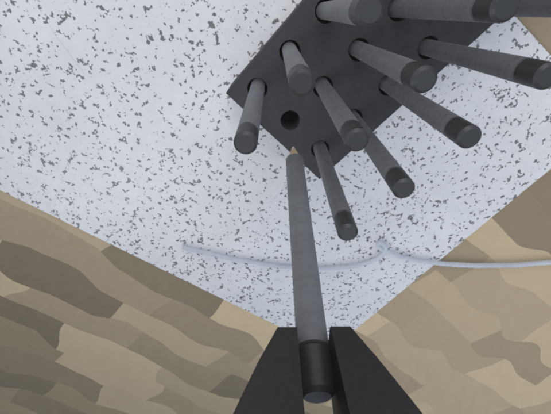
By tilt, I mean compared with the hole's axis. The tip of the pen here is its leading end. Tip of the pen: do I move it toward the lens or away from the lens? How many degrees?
Away from the lens, 8°

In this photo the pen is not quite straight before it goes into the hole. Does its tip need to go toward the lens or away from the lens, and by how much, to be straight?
Away from the lens, 8°

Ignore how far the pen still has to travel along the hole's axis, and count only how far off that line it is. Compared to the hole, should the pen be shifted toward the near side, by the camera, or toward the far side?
Toward the near side, 1.5 mm.
